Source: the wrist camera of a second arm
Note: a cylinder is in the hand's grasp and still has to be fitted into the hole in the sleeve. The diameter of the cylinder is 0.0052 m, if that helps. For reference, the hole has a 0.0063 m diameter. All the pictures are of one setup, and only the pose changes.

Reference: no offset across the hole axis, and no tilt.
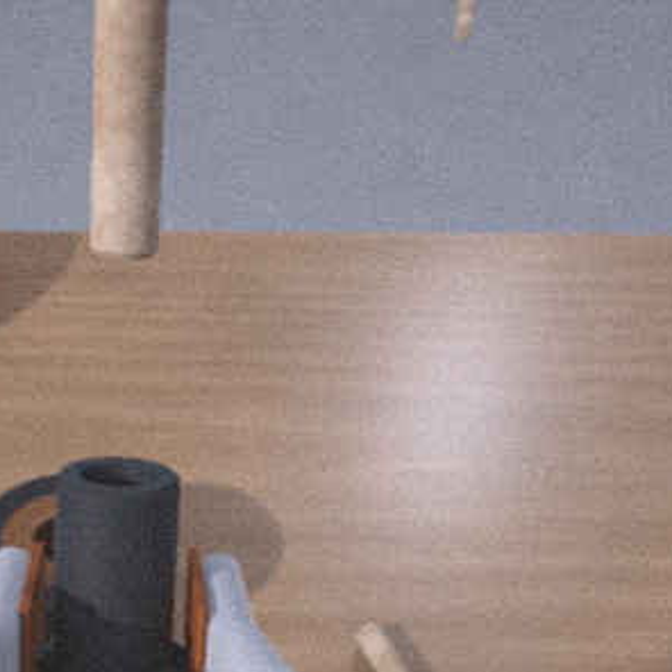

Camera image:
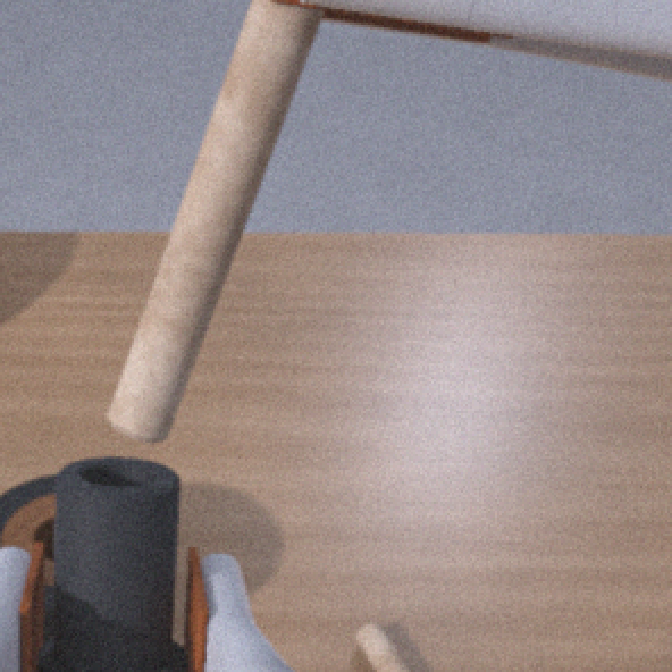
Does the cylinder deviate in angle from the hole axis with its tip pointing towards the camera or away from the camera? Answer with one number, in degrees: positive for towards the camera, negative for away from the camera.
3.8
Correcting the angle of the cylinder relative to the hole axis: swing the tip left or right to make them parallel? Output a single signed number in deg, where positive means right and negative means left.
17.7
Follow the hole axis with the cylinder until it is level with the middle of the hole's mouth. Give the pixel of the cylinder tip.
[133, 475]
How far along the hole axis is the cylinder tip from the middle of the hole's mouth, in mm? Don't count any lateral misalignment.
3.5 mm

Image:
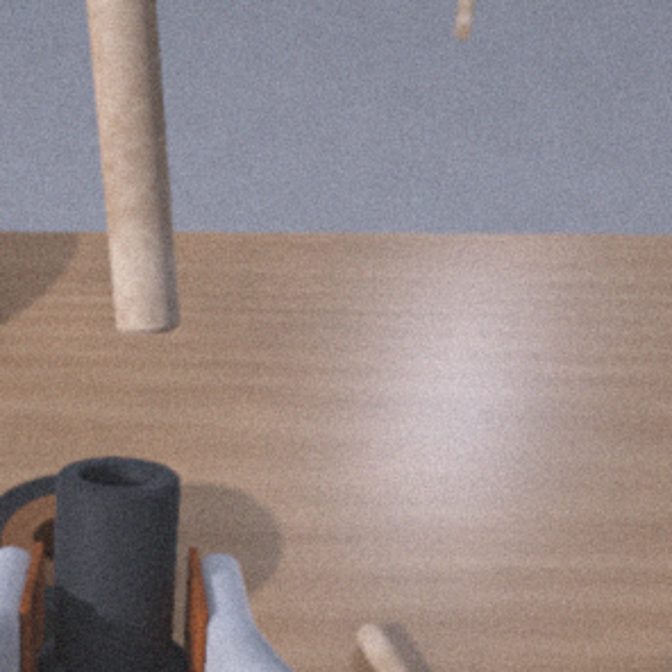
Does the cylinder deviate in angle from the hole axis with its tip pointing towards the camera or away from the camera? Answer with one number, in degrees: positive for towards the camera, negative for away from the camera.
5.5
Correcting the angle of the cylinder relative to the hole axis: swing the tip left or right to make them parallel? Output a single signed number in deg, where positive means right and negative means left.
-7.2
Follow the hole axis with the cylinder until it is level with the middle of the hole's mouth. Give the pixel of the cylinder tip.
[144, 460]
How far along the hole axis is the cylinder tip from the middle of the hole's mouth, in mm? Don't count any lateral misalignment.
10.8 mm

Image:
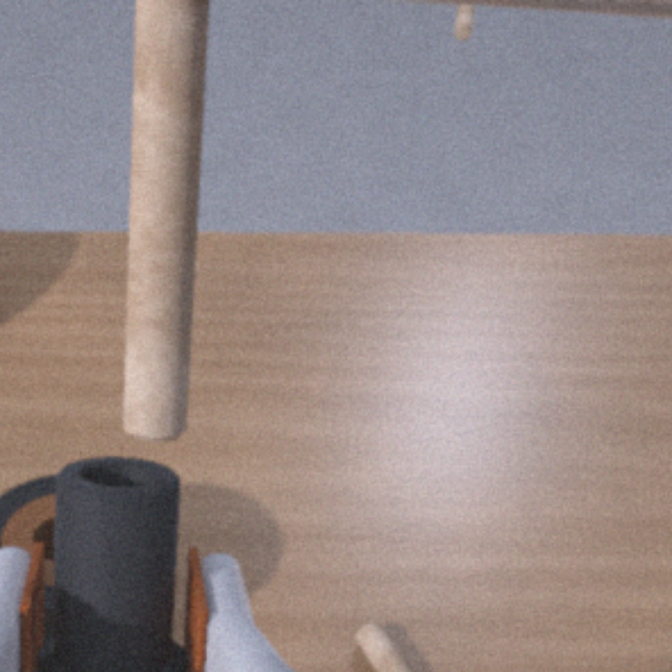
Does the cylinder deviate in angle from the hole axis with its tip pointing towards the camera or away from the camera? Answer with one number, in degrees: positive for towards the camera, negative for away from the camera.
0.0
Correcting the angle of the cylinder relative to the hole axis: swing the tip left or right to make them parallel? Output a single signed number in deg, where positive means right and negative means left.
0.0
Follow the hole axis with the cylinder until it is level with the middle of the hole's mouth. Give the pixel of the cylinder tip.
[153, 474]
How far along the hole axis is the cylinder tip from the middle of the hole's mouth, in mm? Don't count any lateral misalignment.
3.4 mm

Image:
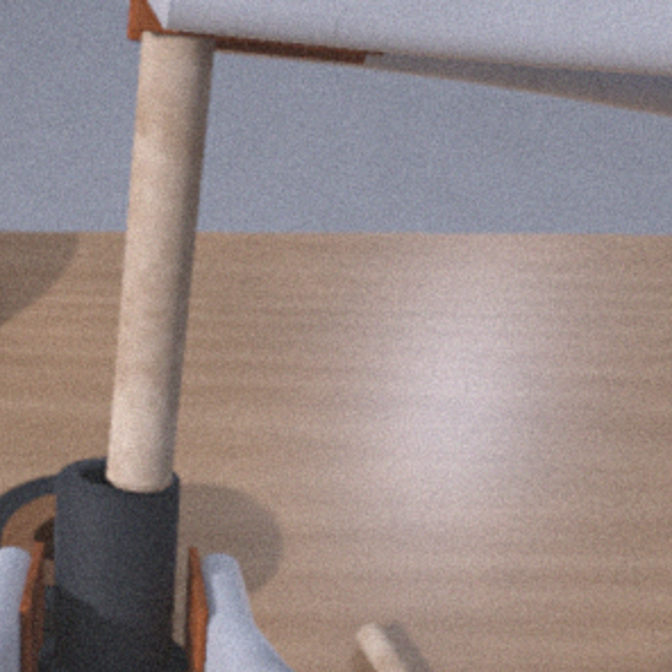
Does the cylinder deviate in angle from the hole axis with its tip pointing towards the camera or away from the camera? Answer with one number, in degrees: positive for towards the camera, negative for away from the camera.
5.9
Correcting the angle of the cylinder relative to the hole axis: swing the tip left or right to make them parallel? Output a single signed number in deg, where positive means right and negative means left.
3.1
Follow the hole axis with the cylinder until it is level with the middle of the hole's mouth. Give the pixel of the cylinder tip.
[138, 490]
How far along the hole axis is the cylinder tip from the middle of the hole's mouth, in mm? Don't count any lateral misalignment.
0.4 mm

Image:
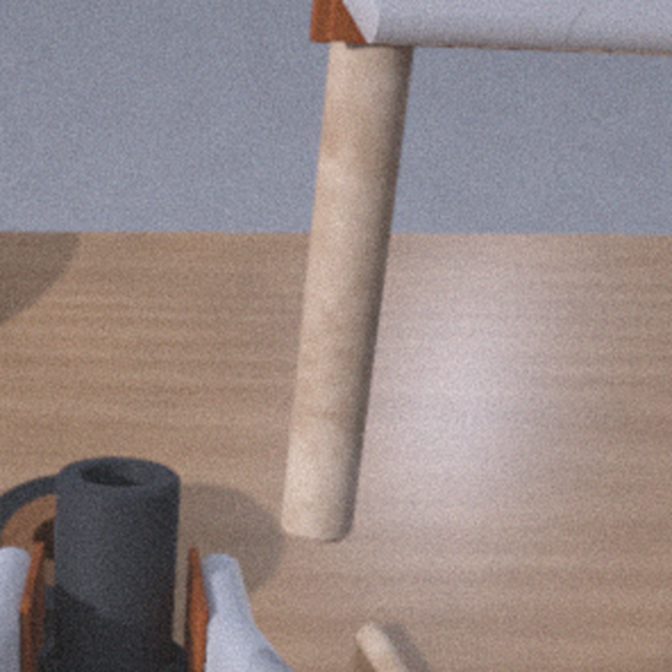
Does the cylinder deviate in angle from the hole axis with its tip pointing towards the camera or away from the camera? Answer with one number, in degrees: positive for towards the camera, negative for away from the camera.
1.6
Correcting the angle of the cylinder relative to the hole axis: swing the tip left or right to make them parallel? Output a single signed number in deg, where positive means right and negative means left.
0.8
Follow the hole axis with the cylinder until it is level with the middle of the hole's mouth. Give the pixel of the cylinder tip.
[315, 537]
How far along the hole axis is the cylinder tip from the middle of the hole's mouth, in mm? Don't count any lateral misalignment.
0.2 mm

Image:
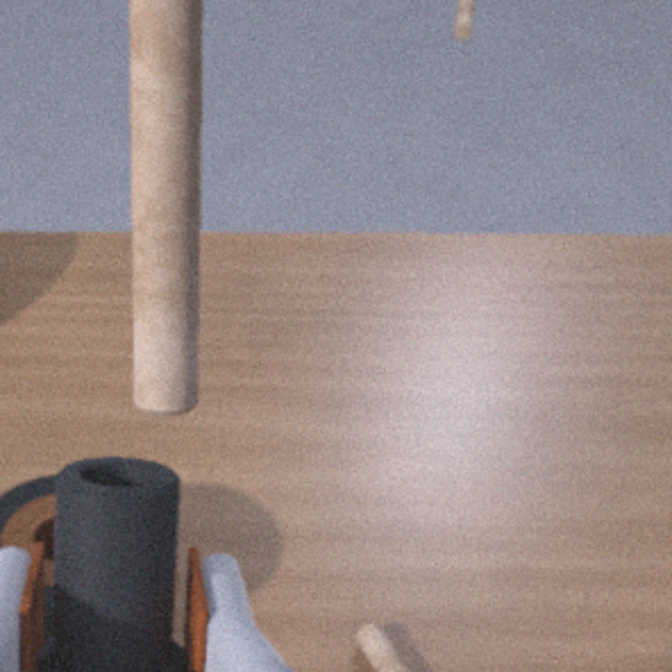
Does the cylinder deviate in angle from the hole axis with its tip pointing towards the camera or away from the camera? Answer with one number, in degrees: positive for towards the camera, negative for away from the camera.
0.4
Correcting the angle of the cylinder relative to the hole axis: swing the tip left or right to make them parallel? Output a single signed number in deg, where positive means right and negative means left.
-2.6
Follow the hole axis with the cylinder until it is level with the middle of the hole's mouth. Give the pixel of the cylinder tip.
[163, 474]
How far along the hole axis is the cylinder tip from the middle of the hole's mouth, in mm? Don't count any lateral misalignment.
5.4 mm

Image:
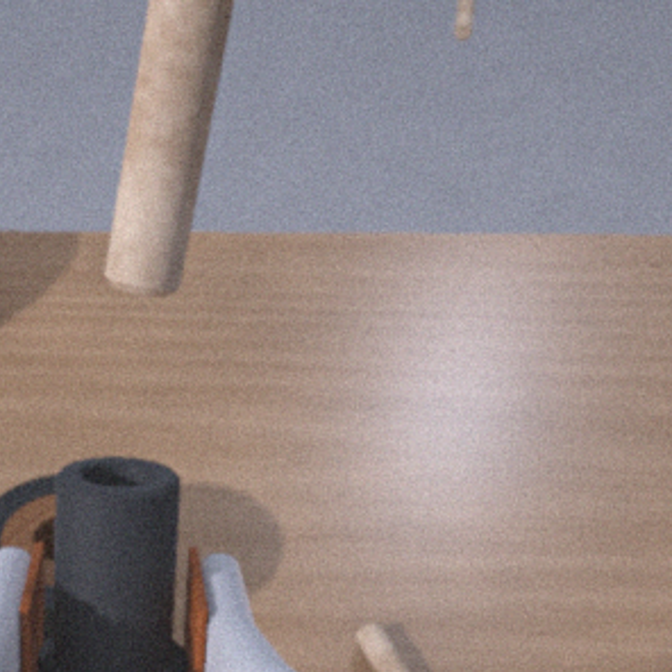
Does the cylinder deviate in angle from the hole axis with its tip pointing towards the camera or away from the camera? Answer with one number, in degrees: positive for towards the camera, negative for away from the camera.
0.4
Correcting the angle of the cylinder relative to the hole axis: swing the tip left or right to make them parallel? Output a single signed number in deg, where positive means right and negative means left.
8.3
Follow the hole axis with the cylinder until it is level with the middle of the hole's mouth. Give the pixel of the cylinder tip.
[132, 524]
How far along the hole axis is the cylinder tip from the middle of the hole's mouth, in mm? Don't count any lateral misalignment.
16.8 mm
